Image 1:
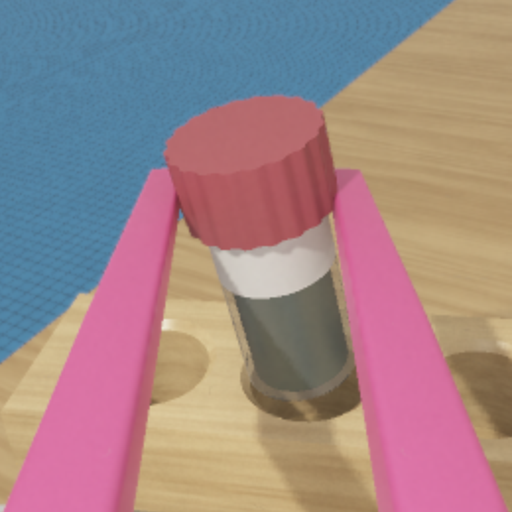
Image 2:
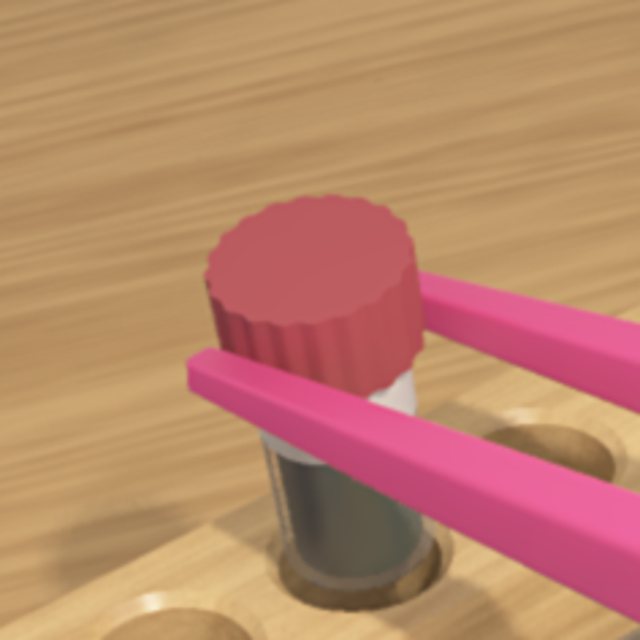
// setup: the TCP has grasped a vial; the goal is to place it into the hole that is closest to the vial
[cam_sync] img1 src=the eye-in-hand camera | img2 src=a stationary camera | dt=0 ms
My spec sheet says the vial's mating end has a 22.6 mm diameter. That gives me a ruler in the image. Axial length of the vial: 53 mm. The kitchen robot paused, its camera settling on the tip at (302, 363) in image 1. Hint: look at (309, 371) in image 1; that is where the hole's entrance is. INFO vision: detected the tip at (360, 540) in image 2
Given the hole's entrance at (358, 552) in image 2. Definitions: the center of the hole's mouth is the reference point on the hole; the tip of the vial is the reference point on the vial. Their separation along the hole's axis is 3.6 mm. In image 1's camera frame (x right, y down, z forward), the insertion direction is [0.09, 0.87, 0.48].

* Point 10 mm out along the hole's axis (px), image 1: (306, 333)
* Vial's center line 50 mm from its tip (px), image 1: (247, 149)
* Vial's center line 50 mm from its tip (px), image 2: (311, 278)
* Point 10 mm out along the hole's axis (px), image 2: (354, 499)
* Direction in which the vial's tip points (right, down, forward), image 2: [0.19, 0.69, 0.70]
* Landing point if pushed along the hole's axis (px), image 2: (361, 559)
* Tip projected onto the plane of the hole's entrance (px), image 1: (303, 377)
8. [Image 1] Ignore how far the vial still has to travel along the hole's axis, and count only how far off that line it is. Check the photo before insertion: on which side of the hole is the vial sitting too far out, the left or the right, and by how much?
The left, 1.2 mm
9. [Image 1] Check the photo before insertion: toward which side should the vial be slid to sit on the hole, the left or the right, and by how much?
The right, 1.2 mm
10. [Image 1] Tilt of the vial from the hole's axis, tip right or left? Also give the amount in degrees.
Right, 7°
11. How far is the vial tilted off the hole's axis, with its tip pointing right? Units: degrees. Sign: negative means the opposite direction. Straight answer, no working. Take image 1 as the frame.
7
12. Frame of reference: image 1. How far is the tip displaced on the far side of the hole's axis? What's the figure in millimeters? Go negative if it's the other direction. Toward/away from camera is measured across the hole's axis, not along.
-1.6
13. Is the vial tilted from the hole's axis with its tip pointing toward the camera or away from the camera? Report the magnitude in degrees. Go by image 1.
Away, 1°
